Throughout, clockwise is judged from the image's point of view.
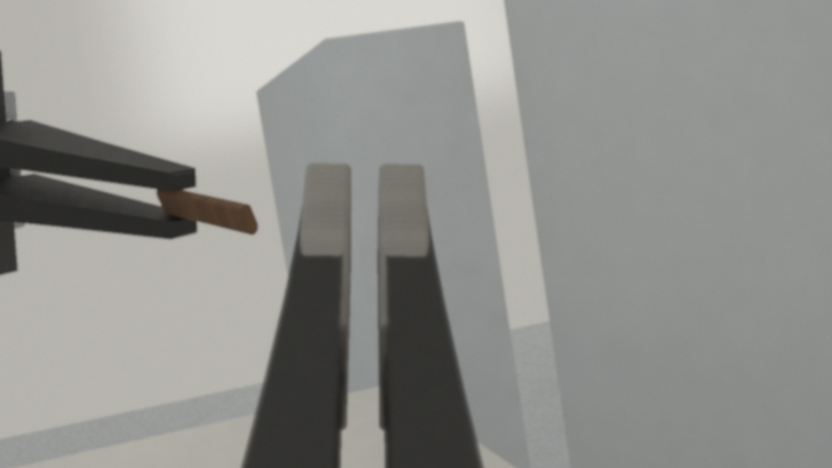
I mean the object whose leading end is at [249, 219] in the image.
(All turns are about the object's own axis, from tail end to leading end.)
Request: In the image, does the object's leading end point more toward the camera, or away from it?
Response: toward

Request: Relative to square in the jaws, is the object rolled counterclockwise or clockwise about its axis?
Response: counterclockwise
